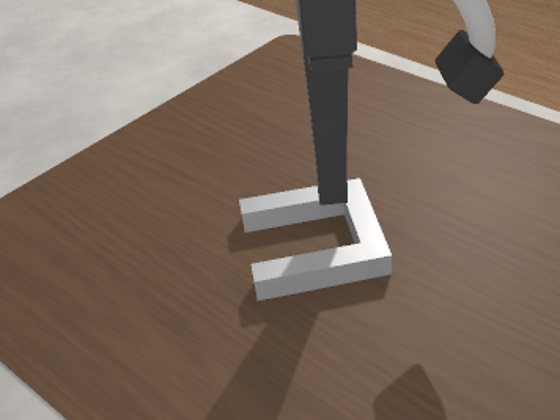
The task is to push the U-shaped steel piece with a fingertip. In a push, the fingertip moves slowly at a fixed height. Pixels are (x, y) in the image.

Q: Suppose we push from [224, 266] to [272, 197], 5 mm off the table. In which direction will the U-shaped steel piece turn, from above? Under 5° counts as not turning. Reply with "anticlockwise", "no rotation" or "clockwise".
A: clockwise
